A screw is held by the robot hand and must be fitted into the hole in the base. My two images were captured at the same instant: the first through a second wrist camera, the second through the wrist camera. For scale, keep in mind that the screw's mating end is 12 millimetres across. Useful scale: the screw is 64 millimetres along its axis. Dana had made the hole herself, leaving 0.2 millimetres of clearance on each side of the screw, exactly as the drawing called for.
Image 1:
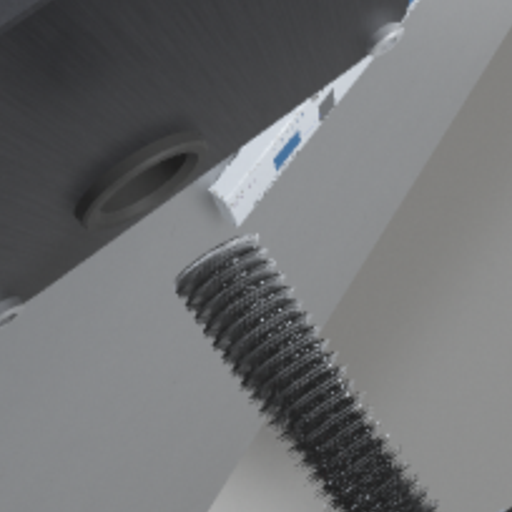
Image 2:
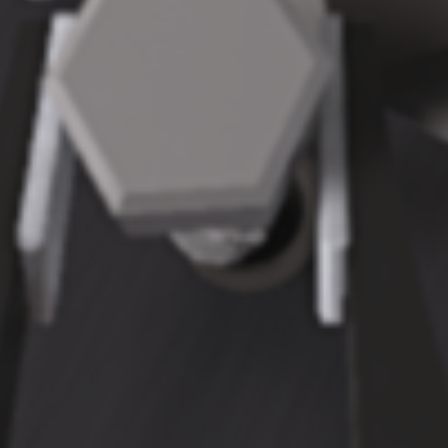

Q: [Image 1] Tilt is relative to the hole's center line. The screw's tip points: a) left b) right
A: b
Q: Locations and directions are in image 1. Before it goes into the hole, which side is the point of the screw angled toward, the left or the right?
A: It's angled toward the right.
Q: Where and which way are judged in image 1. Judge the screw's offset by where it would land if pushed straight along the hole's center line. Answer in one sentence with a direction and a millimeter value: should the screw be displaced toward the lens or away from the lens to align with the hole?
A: It should be displaced 3.4 mm away from the lens.
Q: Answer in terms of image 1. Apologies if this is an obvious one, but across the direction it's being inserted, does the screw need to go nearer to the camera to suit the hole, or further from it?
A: further
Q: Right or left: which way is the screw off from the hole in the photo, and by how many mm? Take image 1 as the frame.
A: Right, 1.1 mm
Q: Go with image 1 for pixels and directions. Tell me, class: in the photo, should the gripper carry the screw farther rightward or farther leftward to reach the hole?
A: It should carry it farther leftward.
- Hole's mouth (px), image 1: (148, 188)
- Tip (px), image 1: (214, 259)
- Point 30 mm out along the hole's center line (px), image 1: (293, 381)
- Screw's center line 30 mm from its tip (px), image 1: (354, 468)
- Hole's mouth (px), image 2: (251, 205)
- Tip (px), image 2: (218, 203)
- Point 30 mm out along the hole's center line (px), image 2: (235, 145)
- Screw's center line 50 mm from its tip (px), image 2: (196, 109)
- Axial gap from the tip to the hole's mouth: 12.7 mm
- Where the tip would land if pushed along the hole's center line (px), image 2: (226, 226)
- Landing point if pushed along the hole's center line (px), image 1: (151, 176)
